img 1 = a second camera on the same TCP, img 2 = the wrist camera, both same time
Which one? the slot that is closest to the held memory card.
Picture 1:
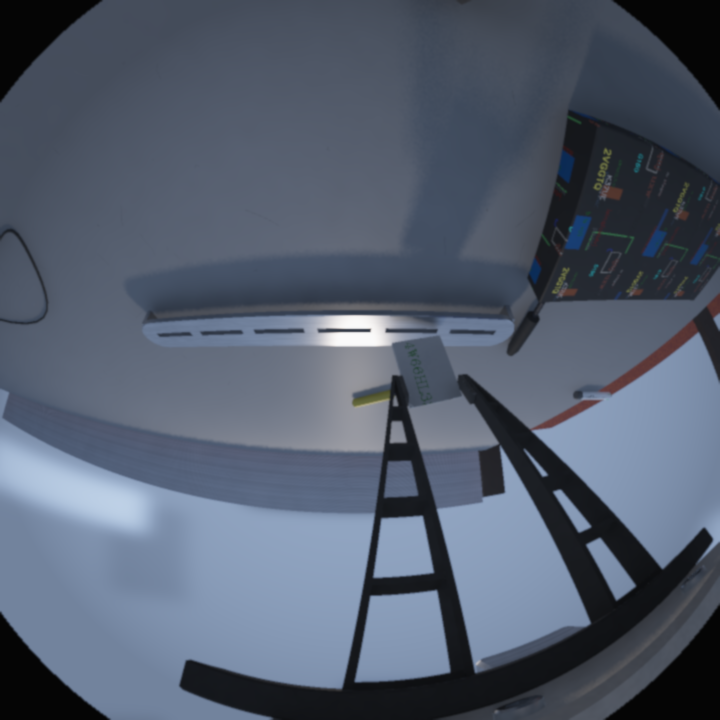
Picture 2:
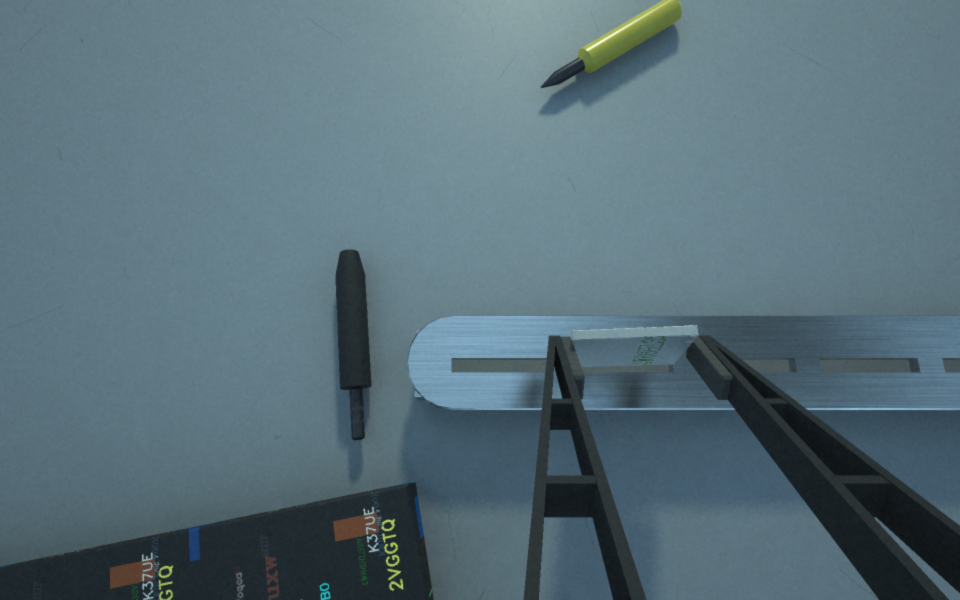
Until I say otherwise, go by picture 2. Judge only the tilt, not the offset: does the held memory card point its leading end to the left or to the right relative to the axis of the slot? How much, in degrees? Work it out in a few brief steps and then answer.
Leading end at (623, 361)
30 mm back along its center line: (632, 335)
If it were straight, that would be at (661, 336)
The difference has a component of 28.1 px to the left
At about 5.02 px/mm, that's 28.1 / 5.02 = 5.6 mm
Its rear end leans asin(5.6 / 30) = 11° that way, so its leading end points to the right
Final answer: Right, 11°
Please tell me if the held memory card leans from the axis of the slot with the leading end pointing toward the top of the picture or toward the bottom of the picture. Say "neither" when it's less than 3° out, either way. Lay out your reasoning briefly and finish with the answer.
Leading end at (623, 361)
30 mm back along its center line: (632, 335)
If it were straight, that would be at (661, 336)
The difference has a component of 1.9 px toward the top of the picture
At about 4.93 px/mm, that's 1.9 / 4.93 = 0.4 mm
Its rear end leans asin(0.4 / 30) = 1° that way, so its leading end points toward the bottom of the picture
Final answer: neither
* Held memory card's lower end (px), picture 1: (415, 339)
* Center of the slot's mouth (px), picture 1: (411, 330)
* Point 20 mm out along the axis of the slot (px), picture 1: (416, 367)
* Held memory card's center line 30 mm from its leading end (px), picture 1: (435, 398)
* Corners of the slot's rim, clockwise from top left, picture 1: (385, 328), (438, 328), (436, 333), (384, 332)
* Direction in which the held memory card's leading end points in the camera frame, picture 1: [-0.19, -0.86, 0.47]
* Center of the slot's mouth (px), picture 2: (623, 365)
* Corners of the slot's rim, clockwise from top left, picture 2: (574, 357), (672, 357), (673, 372), (574, 372)
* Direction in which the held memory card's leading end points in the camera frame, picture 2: [0.19, 0.29, 0.94]
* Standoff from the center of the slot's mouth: 5.1 mm
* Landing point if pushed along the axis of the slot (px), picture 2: (618, 365)
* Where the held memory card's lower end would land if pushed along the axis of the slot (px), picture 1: (414, 330)
